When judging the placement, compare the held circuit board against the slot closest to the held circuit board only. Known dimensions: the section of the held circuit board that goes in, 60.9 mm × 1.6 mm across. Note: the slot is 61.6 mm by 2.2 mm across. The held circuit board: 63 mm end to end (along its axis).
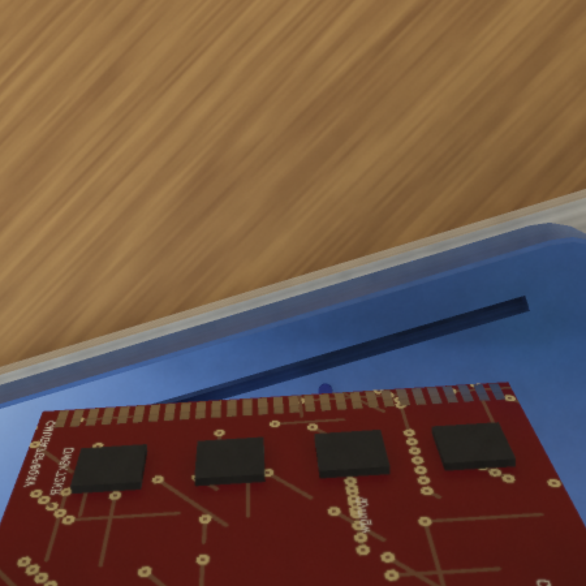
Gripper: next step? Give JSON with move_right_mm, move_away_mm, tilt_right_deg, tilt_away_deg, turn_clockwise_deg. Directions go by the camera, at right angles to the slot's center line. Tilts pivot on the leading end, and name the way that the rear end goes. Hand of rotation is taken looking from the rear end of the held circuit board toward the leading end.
{"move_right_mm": 4.5, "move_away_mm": -2.7, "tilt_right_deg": -10, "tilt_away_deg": -12, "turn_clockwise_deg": -15}
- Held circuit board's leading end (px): (274, 401)
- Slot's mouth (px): (316, 364)
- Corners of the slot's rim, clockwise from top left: (119, 413), (522, 296), (527, 311), (124, 427)
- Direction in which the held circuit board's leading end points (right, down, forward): [0.00, -0.23, 0.97]
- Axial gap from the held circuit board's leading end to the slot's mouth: 12 mm
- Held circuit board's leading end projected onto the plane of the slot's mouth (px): (282, 373)
